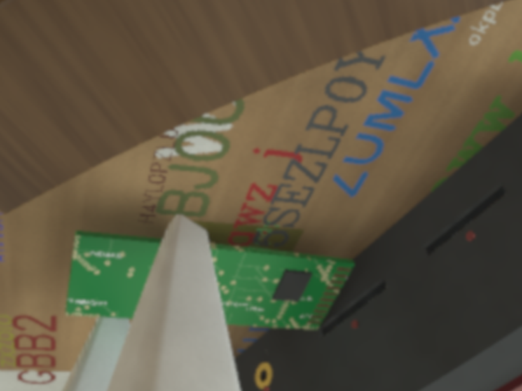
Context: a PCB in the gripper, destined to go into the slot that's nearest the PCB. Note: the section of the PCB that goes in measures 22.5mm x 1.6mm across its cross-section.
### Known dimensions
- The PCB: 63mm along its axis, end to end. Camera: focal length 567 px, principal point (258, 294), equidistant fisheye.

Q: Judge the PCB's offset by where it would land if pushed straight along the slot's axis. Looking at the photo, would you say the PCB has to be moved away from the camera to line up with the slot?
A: No

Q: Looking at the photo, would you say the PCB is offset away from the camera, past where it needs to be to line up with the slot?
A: Yes

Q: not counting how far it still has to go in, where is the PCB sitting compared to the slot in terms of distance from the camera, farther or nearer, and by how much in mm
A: farther, 2.1 mm

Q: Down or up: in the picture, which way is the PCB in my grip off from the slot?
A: up

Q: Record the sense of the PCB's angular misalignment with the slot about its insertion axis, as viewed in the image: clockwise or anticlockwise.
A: anticlockwise

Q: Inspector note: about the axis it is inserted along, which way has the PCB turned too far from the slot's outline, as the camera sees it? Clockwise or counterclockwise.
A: counterclockwise

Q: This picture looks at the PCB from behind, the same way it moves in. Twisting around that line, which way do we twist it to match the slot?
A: Clockwise.

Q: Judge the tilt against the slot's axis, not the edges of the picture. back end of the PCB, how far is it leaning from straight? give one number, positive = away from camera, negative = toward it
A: +12°

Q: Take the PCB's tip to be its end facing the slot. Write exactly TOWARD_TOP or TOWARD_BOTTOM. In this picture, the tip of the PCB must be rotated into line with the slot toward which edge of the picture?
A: TOWARD_BOTTOM

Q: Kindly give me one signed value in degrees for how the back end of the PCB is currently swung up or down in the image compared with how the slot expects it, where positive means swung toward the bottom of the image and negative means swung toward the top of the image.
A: +10°
